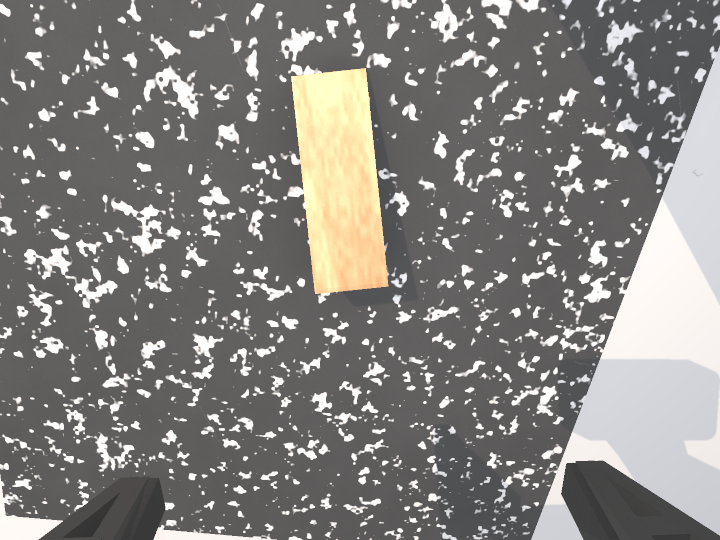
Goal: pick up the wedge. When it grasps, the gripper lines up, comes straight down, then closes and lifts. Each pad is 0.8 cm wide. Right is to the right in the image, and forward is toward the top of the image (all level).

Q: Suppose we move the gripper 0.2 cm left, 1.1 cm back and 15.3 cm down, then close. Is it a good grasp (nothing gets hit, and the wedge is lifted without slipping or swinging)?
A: Yes

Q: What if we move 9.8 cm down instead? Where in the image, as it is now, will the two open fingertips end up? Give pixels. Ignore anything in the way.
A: (251, 280) and (457, 274)

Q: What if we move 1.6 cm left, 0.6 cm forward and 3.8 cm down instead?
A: (143, 355) and (442, 346)

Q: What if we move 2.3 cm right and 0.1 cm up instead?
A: (287, 495) and (688, 480)

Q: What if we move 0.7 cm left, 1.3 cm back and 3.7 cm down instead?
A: (190, 421) and (475, 411)
